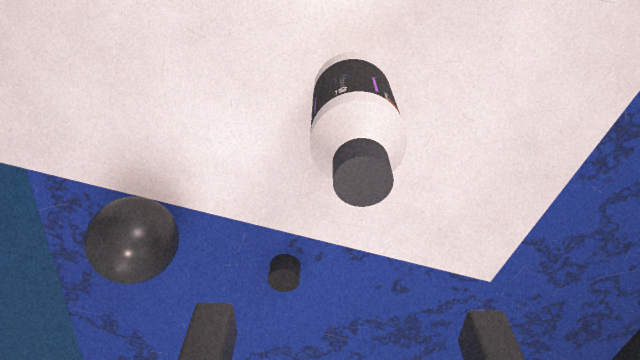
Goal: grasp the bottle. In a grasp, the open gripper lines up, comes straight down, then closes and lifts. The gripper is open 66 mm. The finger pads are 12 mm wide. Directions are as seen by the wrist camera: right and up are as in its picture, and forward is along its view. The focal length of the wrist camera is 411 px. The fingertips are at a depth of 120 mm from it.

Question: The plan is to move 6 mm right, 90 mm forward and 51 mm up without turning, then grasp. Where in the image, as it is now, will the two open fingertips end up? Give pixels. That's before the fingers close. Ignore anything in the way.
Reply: [283, 160] and [411, 164]

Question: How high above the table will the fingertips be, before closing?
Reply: 93 mm

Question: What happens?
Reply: It's held firmly, and lifts cleanly.
